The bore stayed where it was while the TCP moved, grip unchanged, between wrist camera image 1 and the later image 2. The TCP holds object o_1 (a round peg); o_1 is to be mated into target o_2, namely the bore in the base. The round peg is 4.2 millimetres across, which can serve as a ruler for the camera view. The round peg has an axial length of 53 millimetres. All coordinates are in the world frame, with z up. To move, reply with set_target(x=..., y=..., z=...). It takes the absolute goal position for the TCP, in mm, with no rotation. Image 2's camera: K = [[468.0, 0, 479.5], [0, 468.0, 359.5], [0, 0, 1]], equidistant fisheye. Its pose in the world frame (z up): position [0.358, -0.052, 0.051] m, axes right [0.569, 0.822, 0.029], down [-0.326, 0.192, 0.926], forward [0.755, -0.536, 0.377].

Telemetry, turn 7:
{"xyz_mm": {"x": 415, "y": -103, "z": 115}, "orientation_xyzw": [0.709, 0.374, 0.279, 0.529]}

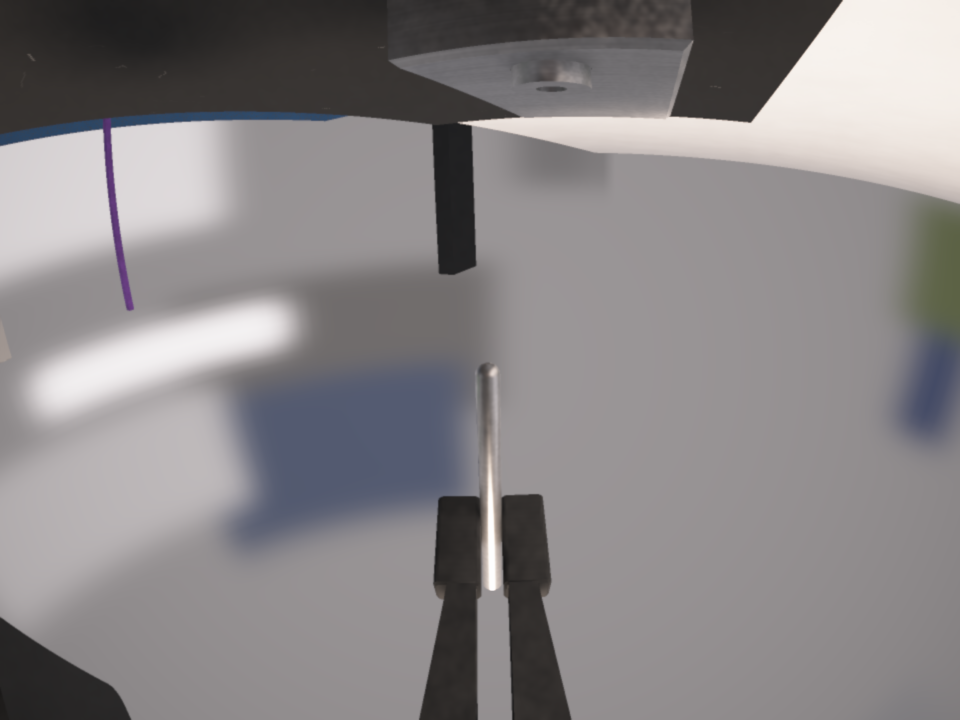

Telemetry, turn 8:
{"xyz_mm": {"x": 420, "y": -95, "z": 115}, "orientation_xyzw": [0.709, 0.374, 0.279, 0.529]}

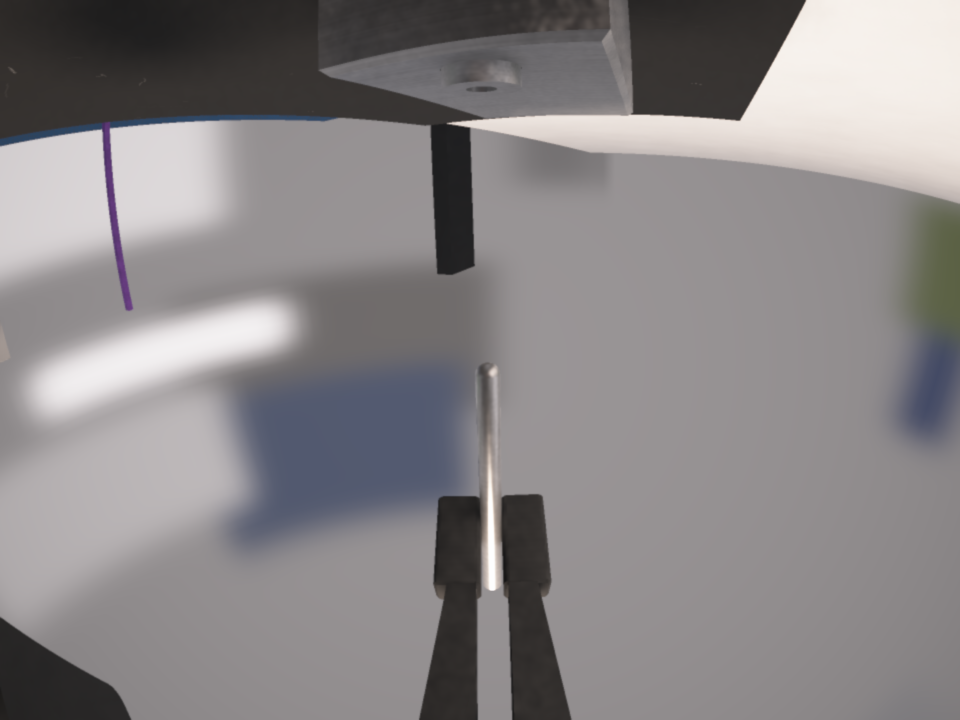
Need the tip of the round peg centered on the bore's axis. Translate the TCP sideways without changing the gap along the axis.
set_target(x=418, y=-93, z=115)
